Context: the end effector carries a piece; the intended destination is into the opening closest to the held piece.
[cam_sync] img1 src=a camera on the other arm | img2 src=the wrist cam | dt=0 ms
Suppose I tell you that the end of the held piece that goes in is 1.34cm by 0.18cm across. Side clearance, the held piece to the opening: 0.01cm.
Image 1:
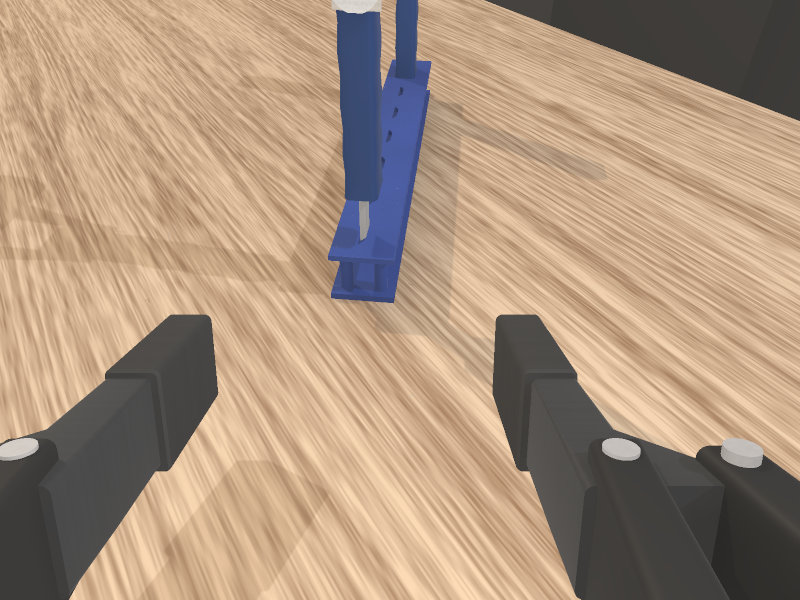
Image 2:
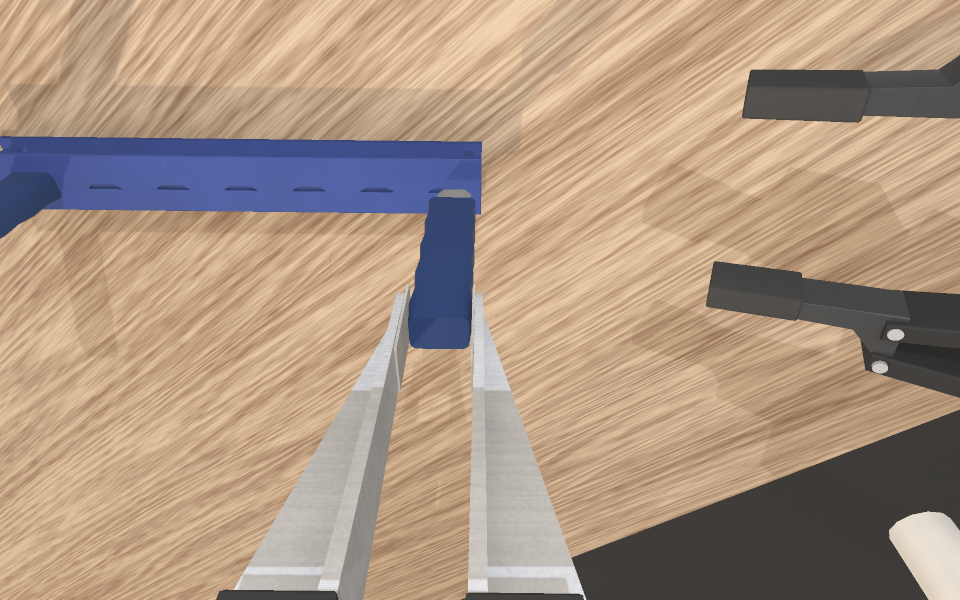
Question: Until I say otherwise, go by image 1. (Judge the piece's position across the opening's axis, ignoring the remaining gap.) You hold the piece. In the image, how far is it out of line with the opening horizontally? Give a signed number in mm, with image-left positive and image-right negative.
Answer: -1 mm
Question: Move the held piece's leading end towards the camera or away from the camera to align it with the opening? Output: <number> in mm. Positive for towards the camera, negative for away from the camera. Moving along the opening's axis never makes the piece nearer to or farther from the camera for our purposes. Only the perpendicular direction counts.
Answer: -4
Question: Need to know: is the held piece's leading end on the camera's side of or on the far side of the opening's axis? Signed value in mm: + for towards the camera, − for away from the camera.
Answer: 4
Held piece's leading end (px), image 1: (365, 231)
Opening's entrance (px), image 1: (363, 233)
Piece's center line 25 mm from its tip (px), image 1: (363, 170)
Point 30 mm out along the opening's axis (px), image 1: (361, 162)
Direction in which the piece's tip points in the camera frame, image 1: [-0.01, 0.76, 0.65]
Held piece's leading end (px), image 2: (454, 191)
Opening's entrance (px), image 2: (445, 190)
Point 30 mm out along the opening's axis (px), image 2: (440, 224)
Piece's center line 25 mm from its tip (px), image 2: (451, 219)
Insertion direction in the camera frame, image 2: [0.01, -0.59, 0.81]
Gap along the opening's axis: 4 mm
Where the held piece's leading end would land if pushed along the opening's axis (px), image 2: (454, 187)
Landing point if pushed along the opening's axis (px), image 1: (365, 240)
